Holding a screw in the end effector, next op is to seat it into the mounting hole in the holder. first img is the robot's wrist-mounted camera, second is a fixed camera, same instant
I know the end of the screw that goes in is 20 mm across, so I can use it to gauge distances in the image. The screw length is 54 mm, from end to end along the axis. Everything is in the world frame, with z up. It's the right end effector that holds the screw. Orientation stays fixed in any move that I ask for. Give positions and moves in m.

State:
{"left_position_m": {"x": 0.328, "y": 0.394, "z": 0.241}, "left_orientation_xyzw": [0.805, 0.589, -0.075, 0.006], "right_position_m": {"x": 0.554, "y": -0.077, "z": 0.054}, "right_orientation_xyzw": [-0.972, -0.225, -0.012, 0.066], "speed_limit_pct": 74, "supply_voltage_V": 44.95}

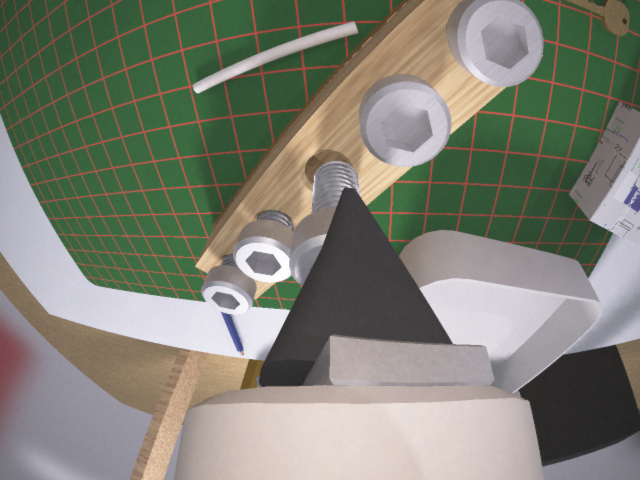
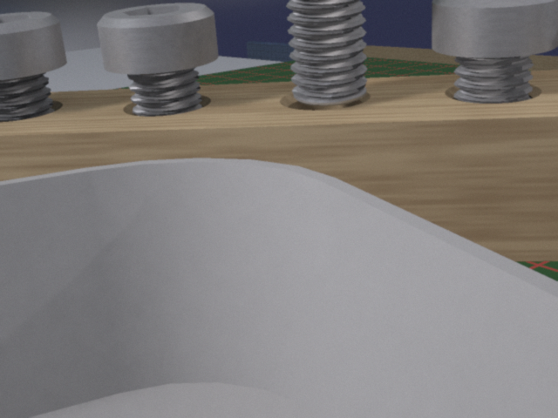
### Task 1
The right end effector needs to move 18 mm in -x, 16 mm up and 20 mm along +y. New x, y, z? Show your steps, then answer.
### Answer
Now at {"x": 0.554, "y": -0.077, "z": 0.054}
Move by {"x": -0.018, "y": 0.020, "z": 0.016}
x: 0.554 - 0.018 = 0.536
y: -0.077 + 0.020 = -0.057
z: 0.054 + 0.016 = 0.070
Answer: {"x": 0.536, "y": -0.057, "z": 0.070}
